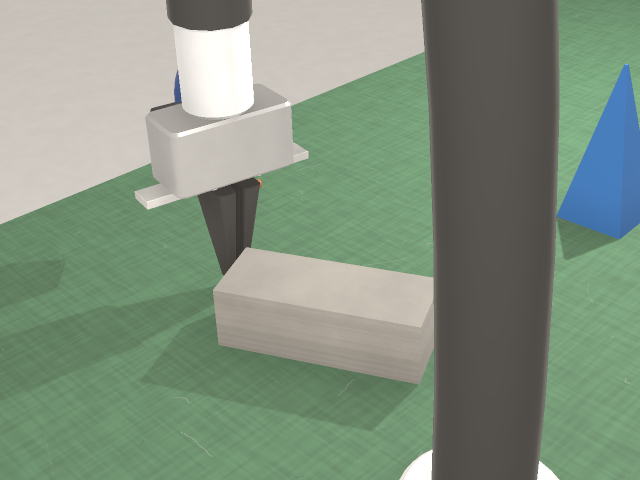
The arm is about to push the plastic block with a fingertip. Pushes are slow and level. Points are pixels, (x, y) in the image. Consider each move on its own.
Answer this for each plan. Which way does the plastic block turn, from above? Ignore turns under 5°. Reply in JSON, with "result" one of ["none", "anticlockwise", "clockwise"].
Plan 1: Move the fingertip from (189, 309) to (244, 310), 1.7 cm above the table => {"result": "none"}
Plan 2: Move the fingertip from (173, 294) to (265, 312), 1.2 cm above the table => {"result": "none"}
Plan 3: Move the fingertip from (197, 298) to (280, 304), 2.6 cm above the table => {"result": "none"}
